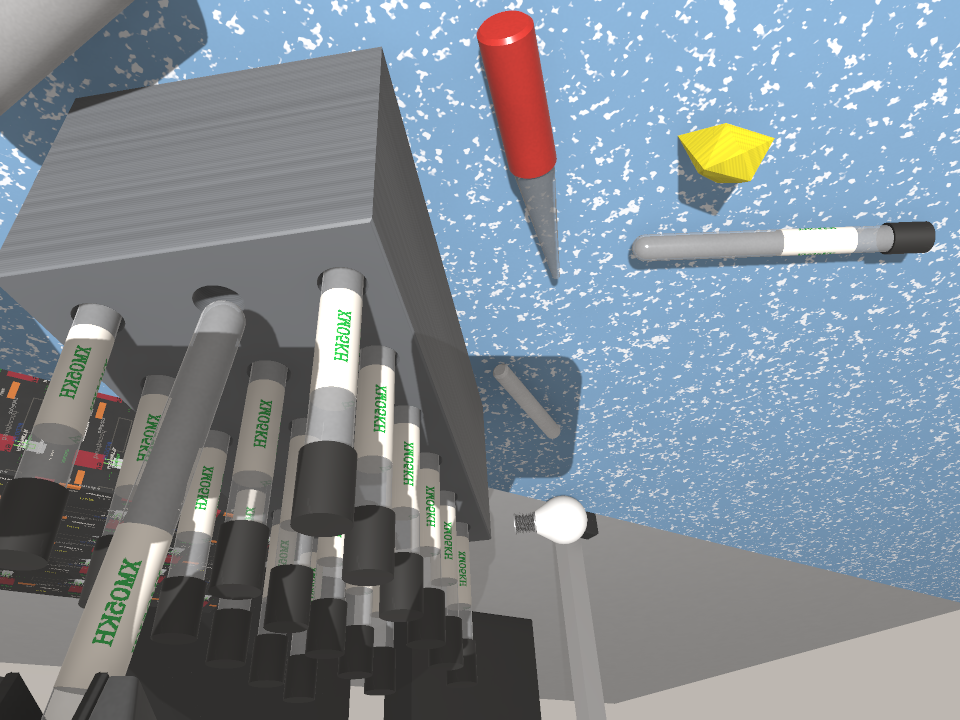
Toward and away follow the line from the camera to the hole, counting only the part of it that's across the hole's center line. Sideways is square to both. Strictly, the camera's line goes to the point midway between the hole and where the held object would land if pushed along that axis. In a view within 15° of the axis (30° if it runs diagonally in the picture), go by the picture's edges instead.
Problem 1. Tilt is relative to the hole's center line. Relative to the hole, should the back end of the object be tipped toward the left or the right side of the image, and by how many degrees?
Toward the right side, 6 degrees
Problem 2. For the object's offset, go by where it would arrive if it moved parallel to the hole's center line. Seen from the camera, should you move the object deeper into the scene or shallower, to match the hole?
Deeper
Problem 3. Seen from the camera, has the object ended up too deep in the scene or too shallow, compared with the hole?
Too shallow
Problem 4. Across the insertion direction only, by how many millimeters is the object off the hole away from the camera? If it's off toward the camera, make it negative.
-7.3 mm
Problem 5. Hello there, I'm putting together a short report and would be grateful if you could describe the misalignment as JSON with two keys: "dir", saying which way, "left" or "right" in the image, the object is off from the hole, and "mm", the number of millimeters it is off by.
{"dir": "right", "mm": 2.1}
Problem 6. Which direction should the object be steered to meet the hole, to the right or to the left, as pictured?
It should be steered to the left.
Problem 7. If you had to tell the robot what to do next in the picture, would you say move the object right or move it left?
I'd say move it left.
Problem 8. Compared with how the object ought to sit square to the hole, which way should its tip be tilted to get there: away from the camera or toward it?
Away from the camera
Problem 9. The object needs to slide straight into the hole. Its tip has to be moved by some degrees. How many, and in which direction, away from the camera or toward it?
5 degrees, away from the camera.
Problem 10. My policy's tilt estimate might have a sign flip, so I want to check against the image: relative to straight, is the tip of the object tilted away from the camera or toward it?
The tip is tilted toward the camera.
